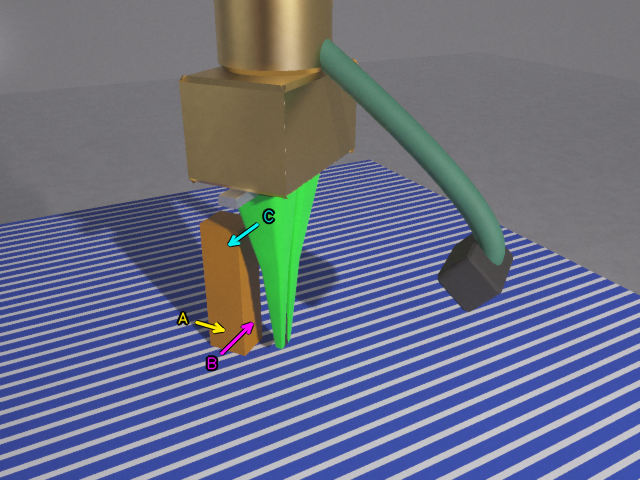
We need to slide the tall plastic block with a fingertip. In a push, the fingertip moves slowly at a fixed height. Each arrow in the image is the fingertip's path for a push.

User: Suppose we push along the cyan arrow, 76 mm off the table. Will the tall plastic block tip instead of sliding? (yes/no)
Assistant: yes

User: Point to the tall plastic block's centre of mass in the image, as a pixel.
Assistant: [232, 284]
